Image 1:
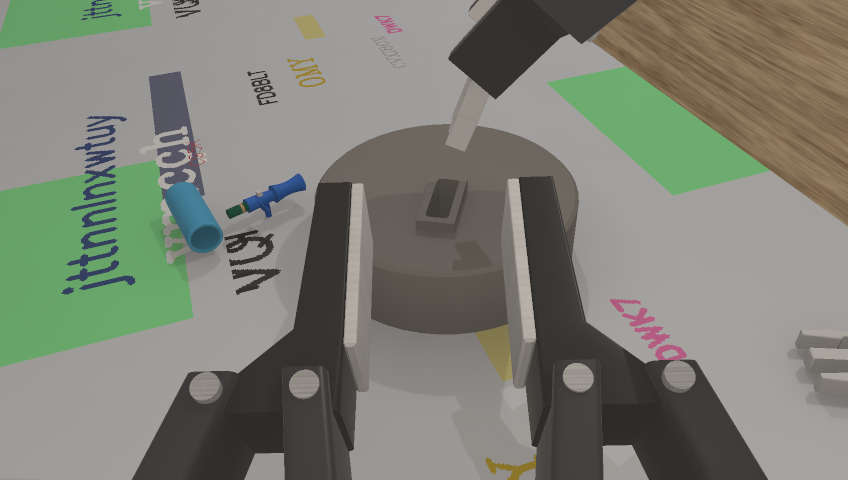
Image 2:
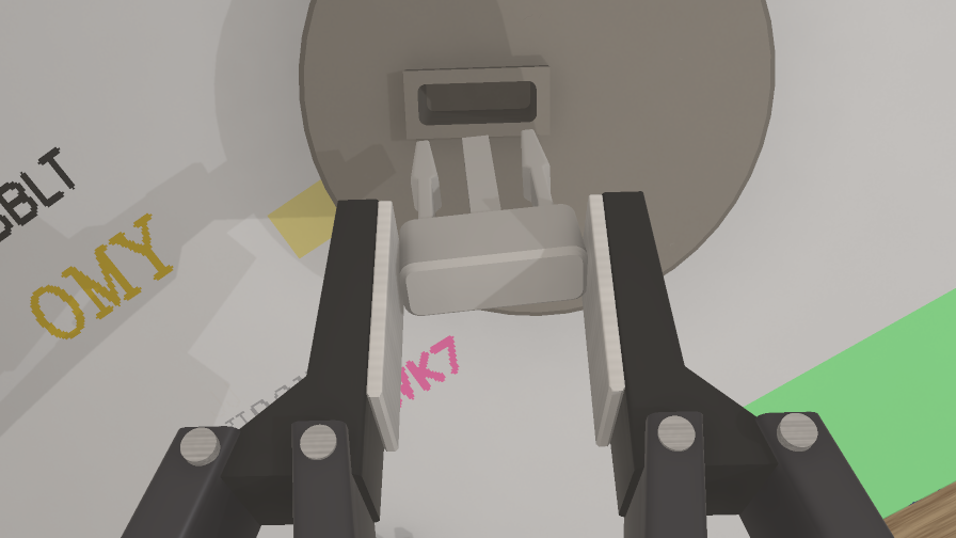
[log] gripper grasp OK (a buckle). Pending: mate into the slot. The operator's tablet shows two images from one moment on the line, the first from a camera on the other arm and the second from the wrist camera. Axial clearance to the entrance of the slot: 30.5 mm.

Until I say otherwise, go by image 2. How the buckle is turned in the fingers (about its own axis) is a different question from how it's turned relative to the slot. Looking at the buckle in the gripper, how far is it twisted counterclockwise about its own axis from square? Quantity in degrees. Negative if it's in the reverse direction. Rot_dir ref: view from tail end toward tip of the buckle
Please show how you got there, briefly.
Across its tip, its midline runs from (418, 159) to (534, 146)
Square in the fingers, that would run from (418, 156) to (534, 149)
So it's rolled about 3° counterclockwise
=> +3

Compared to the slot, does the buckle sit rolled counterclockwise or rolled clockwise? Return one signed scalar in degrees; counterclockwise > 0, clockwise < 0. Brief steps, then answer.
Across its tip, its midline runs from (418, 159) to (534, 146)
Matched to the slot, that would run from (418, 155) to (534, 149)
So it's rolled about 3° counterclockwise
=> +3

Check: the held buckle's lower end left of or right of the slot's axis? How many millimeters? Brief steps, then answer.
Tip at (476, 152), slot at (477, 103)
Gap along the axis ≈ 30.5 mm
Pushed straight in, it lands at (477, 131)
Its miss has a component of 0.5 px right
Scale that way ≈ 4.33 px/mm
Offset = 0.5 / 4.33 = 0.1 mm
=> right, 0.1 mm

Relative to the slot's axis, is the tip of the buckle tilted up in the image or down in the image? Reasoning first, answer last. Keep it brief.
Tip at (476, 152)
30 mm back along its center line: (489, 239)
If it were straight, that would be at (474, 182)
The difference has a component of 59.8 px down in the image
At about 5.85 px/mm, that's 59.8 / 5.85 = 10.2 mm
Its tail end leans asin(10.2 / 30) = 20° that way, so its tip points up in the image
=> up

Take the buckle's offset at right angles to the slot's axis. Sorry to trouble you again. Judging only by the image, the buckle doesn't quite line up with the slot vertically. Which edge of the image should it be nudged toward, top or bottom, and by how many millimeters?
Top, 6.5 mm
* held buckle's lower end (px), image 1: (458, 133)
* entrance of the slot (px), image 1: (442, 197)
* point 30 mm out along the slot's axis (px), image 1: (441, 133)
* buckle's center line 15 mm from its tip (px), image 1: (472, 99)
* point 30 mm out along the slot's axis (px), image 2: (476, 119)
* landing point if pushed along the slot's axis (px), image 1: (458, 199)
